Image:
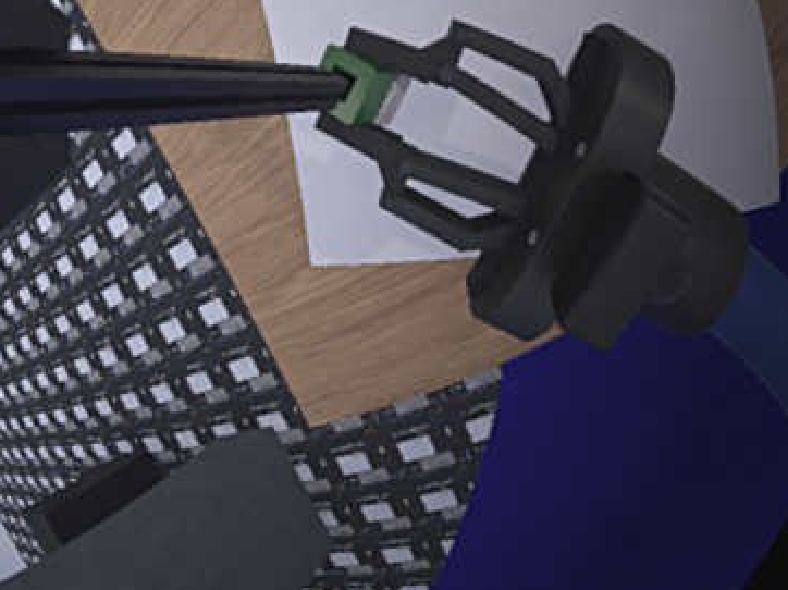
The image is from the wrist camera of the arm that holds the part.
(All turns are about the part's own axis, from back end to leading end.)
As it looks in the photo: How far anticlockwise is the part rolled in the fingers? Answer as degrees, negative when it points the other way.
-32
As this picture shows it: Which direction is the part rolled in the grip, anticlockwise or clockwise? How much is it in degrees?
32 degrees clockwise
